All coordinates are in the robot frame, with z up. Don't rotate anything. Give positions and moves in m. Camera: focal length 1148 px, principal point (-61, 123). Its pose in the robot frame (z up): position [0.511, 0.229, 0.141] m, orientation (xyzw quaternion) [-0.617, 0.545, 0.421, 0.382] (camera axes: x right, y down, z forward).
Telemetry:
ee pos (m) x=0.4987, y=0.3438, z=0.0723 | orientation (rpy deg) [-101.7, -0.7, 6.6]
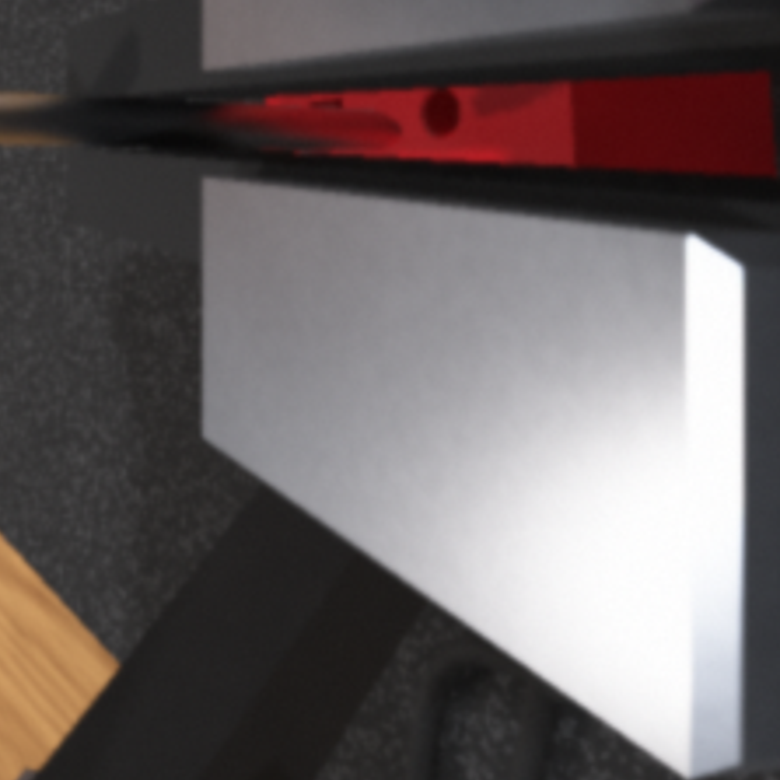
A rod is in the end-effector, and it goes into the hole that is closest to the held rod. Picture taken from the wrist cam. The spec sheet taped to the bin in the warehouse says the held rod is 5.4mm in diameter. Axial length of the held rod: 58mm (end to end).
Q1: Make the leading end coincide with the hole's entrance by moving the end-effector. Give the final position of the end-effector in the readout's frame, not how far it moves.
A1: x=0.5013, y=0.3428, z=0.0659
